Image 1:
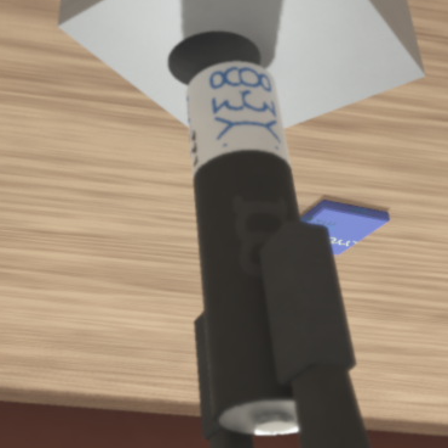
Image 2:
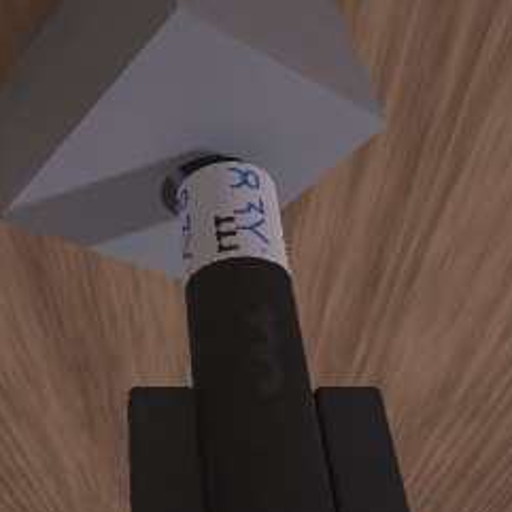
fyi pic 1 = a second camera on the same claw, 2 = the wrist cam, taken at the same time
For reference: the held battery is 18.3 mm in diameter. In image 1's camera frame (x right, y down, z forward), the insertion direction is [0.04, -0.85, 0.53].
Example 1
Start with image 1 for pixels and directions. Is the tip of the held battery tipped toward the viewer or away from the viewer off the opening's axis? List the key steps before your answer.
If it were straight, the held battery would be seen about 54° from end-on
It's seen about 49° from end-on
Its rear end leans 54 - 49 = 5° toward the viewer, so its tip points away from the viewer
Answer: Away

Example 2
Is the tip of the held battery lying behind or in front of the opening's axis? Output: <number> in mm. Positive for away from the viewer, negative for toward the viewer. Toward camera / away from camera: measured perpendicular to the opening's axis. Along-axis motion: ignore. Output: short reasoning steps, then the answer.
Image 1: tip at (230, 91), opening at (213, 61)
Image 2: tip at (225, 193), opening at (208, 188)
Let g be the gap along the axis, d the offset away from image 1's camera, and s the offset to the right in image 1
s ≈ 3.1 mm
In image 1 it looks 6.1 mm out along the axis: 0.78 g + 0.62 d - 0.01 s = 6.1
In image 2 it looks 2.9 mm across the axis (right is positive): 0.98 d - 0.18 s = 2.9
Solving: g = 5.1 mm, d = 3.5 mm
Answer: +3.5

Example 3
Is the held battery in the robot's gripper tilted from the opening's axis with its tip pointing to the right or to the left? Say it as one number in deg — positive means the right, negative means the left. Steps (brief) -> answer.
Tip at (230, 91)
50 mm back along its center line: (261, 323)
If it were straight, that would be at (245, 332)
The difference has a component of 16.2 px to the right
At about 6.15 px/mm, that's 16.2 / 6.15 = 2.6 mm
Its rear end leans asin(2.6 / 50) = 3° that way, so its tip points to the left
Answer: -3

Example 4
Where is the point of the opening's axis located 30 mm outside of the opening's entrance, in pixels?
(219, 191)

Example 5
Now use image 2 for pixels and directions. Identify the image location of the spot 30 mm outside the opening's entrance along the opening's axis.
(238, 318)

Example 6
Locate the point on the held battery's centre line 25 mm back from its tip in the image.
(239, 304)

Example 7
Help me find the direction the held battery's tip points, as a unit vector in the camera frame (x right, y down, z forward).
[0.00, -0.80, 0.60]

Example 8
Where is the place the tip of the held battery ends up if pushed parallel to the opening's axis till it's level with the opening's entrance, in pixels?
(220, 173)

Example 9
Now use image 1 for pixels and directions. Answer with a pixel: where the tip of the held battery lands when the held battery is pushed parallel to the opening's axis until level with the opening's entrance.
(229, 71)

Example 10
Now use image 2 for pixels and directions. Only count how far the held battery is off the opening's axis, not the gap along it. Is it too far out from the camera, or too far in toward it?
Too far in toward the camera, 3.6 mm.
